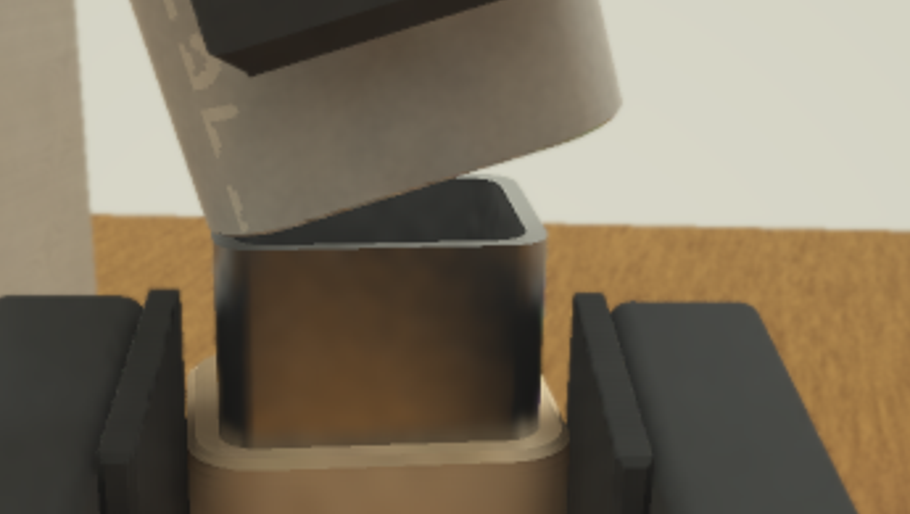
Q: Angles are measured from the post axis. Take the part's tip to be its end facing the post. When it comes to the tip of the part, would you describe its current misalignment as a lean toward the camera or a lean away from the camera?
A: Away

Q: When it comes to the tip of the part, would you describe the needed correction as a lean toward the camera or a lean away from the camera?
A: Toward

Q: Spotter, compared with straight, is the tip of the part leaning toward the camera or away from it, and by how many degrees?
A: Away from the camera, 2°

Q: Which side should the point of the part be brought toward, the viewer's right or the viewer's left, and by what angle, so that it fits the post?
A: The viewer's left, 16°

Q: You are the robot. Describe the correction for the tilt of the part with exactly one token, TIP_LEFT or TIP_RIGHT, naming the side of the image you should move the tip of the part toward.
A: TIP_LEFT

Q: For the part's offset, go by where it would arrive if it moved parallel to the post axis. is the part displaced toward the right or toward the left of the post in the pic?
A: toward the right

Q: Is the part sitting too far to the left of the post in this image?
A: No

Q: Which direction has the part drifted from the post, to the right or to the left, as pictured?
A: It has drifted to the right.
